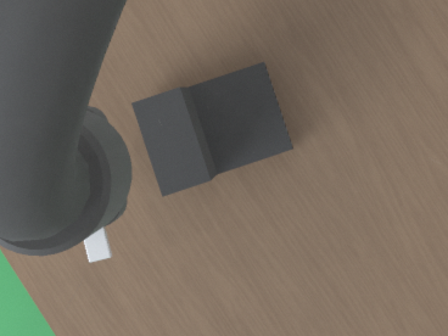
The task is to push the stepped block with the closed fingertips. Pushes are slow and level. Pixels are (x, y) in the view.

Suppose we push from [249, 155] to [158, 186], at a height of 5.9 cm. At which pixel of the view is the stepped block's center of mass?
[193, 134]

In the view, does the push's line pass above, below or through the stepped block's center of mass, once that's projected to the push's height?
Below it

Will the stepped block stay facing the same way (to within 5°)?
No
